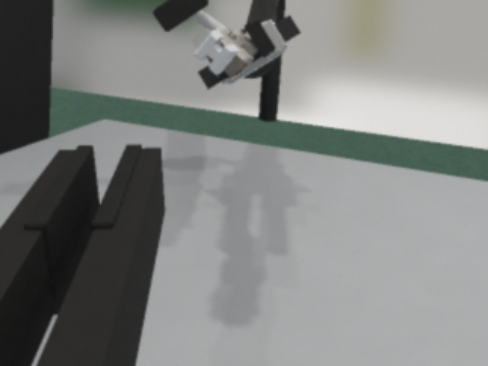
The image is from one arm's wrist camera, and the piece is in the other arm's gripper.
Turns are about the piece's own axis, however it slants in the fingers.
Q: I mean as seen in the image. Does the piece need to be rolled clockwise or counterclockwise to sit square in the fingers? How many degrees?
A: 18 deg clockwise
